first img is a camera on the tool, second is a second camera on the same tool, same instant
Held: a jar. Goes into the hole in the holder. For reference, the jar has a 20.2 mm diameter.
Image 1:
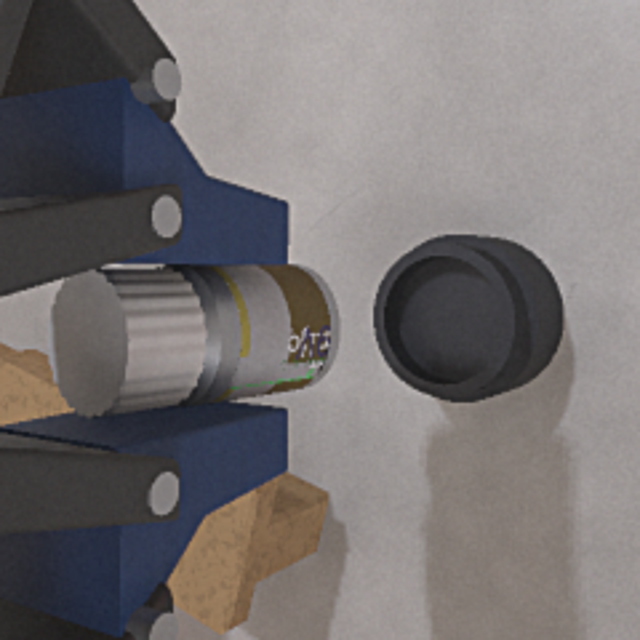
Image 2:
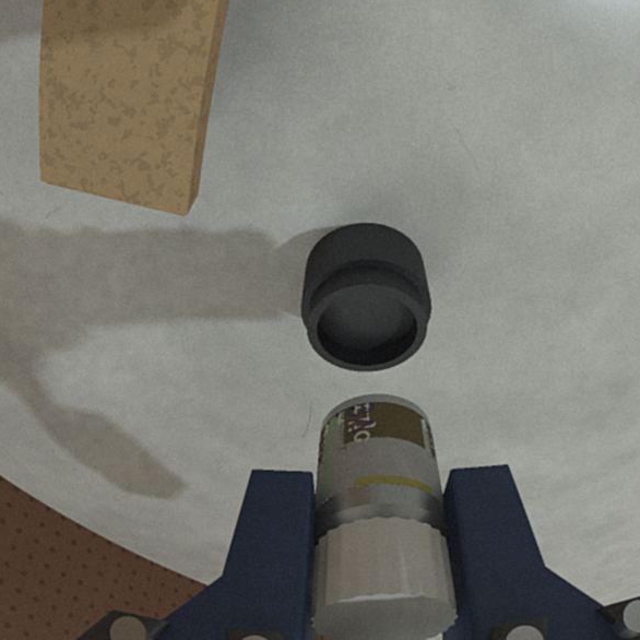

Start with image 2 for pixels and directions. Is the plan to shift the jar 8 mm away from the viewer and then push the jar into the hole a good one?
Not yet. Tilt the jar's tail end 10.1° away from the viewer, pivoting on its leading end. Then make that move, and push it straight in.
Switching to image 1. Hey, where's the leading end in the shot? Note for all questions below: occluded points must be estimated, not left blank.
(302, 325)
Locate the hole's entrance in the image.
(440, 319)
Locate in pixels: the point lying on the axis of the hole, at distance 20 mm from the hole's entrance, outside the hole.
(392, 325)
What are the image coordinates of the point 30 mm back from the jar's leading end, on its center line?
(149, 337)
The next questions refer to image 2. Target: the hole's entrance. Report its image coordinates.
(367, 331)
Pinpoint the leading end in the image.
(375, 427)
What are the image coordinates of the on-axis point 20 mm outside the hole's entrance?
(369, 393)
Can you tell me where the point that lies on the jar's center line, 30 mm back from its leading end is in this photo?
(381, 565)
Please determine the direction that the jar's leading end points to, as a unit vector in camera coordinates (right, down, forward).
[0.01, -0.35, 0.94]
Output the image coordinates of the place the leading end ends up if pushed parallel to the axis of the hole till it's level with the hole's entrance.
(369, 305)
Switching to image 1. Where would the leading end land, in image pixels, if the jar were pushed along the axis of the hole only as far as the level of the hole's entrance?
(401, 315)
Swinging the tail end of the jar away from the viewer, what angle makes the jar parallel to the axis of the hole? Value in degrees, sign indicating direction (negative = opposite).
-10.0
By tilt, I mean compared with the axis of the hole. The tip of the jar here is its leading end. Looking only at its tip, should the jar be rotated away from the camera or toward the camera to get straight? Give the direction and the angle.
Away from the camera, 10.0°
